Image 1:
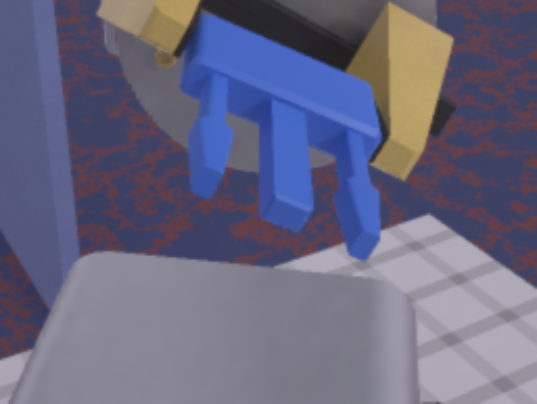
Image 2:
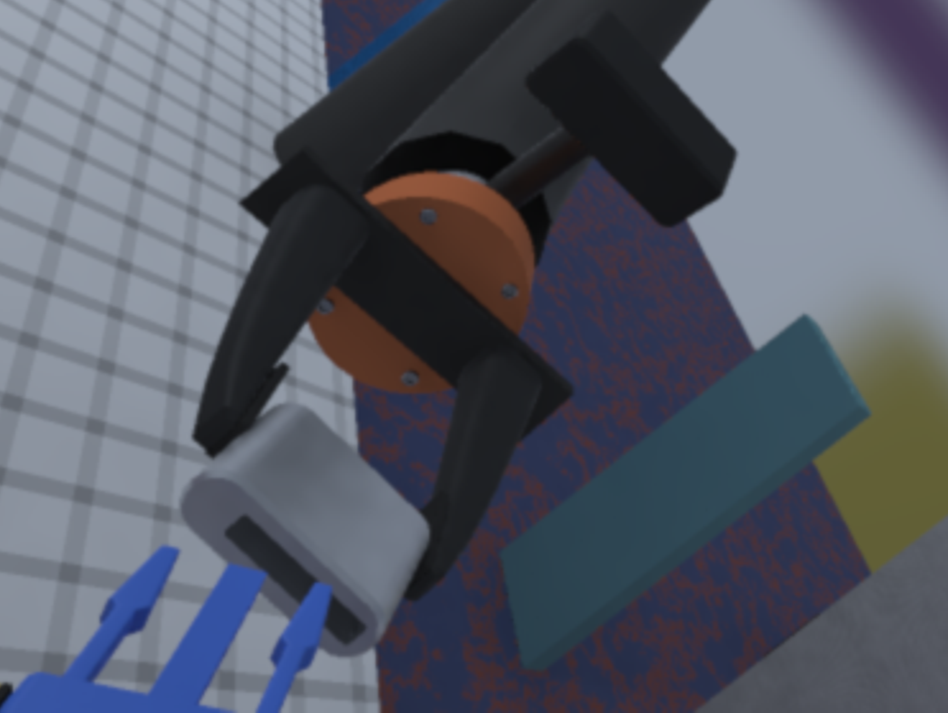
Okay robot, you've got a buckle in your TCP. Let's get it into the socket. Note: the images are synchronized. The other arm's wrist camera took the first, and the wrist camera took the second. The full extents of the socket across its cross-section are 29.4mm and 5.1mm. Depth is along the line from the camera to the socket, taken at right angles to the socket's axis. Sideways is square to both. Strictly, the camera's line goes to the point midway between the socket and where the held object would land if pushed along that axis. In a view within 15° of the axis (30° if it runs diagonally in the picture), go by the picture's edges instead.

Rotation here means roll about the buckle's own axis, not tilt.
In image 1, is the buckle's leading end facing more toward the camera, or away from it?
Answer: Toward
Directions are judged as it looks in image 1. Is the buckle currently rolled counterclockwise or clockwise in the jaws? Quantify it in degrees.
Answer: 3.1° counterclockwise
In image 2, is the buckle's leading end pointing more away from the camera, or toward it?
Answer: Away
